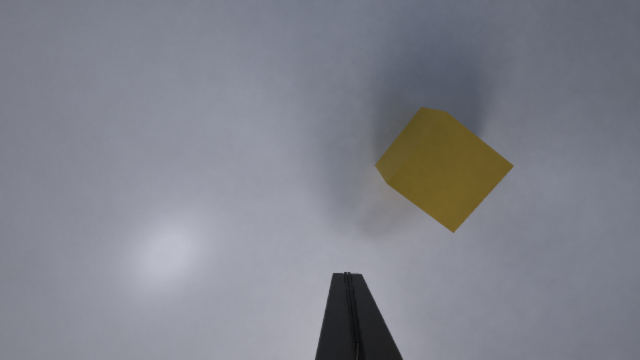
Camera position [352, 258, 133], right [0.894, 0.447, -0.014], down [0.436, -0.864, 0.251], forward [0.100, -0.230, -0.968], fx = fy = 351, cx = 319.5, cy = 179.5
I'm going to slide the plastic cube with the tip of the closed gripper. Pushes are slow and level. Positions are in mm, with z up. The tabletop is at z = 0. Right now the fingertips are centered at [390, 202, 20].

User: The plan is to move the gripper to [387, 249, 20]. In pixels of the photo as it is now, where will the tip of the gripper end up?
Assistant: [404, 163]

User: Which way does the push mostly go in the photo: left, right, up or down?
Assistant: up

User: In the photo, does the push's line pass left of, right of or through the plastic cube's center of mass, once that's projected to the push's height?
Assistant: Left of it

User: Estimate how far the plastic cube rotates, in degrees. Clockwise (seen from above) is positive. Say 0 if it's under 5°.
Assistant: 31

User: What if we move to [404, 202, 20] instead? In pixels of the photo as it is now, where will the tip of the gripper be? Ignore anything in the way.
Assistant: [380, 297]
